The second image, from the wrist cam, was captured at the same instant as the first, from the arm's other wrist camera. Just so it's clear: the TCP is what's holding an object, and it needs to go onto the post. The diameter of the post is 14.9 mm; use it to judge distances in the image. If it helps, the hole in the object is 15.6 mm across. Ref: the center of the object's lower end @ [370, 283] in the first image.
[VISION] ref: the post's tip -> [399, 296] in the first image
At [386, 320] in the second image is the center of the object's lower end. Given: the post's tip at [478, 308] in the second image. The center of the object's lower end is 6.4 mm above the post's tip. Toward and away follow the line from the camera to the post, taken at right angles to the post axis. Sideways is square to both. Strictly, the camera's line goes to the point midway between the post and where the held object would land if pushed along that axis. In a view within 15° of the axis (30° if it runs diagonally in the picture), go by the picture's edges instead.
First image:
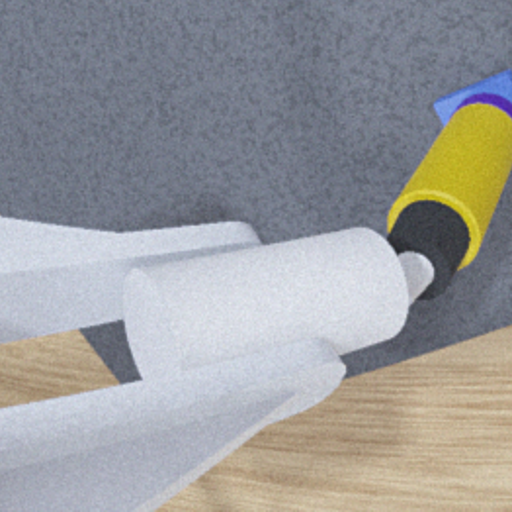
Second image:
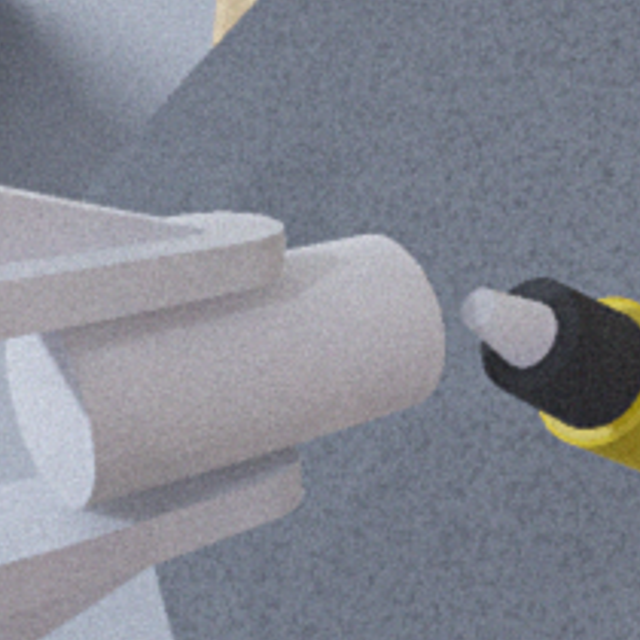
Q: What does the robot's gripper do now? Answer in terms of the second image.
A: Swing the object's rear end 33° toward the top of the picture and 6° further from the camera, pivoting on its leading end. Move the object 5.5 mm toward the top of the picture and 4.3 mm nearer to the camera. Then guide it straight on.
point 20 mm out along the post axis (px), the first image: [359, 373]
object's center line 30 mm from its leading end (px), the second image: [123, 386]
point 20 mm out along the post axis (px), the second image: [339, 231]
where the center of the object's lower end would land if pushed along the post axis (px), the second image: [428, 341]
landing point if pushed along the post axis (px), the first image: [383, 262]
